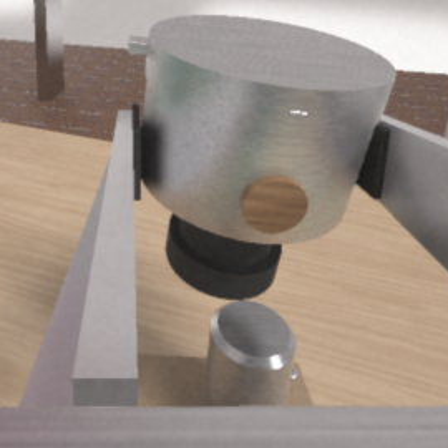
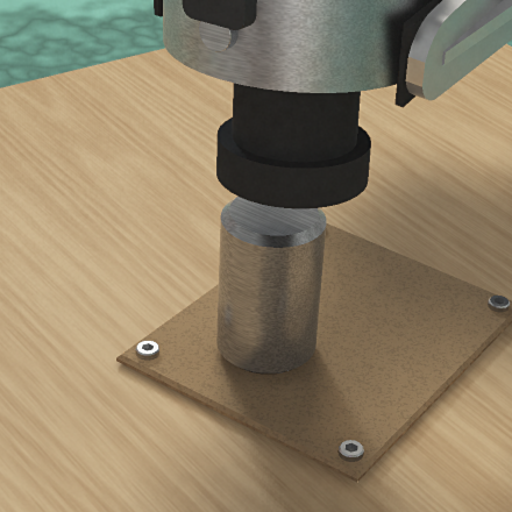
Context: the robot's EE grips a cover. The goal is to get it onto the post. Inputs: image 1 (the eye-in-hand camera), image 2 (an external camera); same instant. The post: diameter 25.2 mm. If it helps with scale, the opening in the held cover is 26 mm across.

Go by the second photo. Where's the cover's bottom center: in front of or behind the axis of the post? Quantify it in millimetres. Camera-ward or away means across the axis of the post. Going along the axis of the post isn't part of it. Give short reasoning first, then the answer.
The second photo: bottom at (292, 176), post at (274, 211)
The first photo: bottom at (219, 256), post at (253, 327)
Let g be the gap along the axis, d the offset away from the second photo's camera, and s the offset to the right in the second photo
s ≈ 3.7 mm
In the second photo it looks 8.0 mm out along the axis: 0.85 g + 0.53 d = 8.0
In the first photo it looks 16.5 mm out along the axis: 0.72 g - 0.43 d - 0.54 s = 16.5
Solving: g = 17.7 mm, d = -13.3 mm
=> 13.3 mm in front
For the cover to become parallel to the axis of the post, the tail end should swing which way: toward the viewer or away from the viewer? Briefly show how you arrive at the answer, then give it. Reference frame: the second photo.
If it were straight, the cover would be seen about 60° from end-on
It's seen about 66° from end-on
Its tail end leans 66 - 60 = 6° away from the viewer, so its bottom points toward the viewer
=> Toward
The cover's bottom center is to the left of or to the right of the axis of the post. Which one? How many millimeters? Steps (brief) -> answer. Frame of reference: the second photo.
Bottom at (292, 176), post at (274, 211)
Gap along the axis ≈ 17.7 mm
Pushed straight on, it lands at (288, 242)
Its miss has a component of 15.8 px to the right
Scale that way ≈ 4.31 px/mm
Offset = 15.8 / 4.31 = 3.7 mm
=> 3.7 mm right
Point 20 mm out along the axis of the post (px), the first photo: (261, 272)
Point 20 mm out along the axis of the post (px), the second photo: (278, 137)
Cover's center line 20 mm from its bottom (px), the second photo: (297, 91)
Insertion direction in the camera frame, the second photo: [-0.10, 0.82, 0.56]
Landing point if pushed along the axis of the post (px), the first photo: (214, 302)
